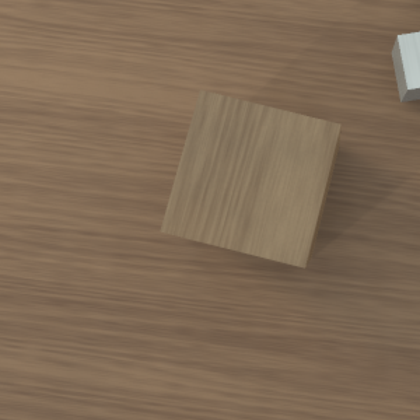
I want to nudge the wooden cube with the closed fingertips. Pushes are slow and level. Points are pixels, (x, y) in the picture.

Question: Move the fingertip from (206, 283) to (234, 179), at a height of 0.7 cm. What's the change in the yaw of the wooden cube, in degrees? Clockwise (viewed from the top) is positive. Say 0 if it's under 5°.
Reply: 30
